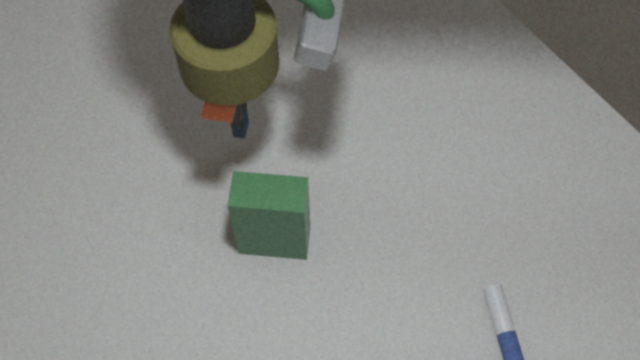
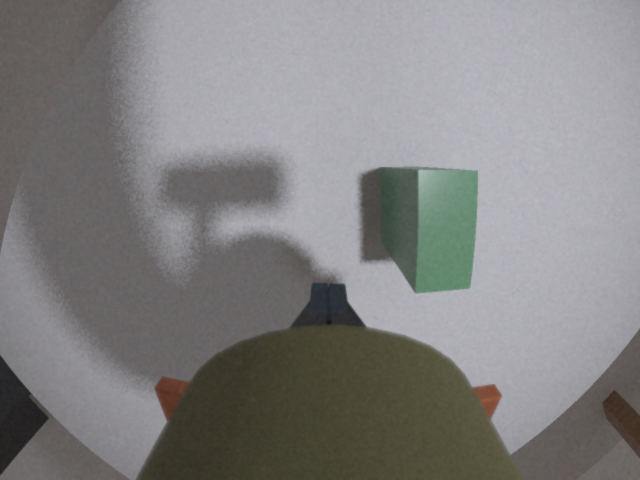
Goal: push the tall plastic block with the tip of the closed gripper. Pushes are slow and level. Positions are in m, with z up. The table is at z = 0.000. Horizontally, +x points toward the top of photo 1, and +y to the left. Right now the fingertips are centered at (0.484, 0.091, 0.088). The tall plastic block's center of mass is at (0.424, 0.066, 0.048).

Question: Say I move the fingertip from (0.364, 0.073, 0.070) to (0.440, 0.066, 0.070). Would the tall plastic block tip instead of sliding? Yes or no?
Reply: Yes
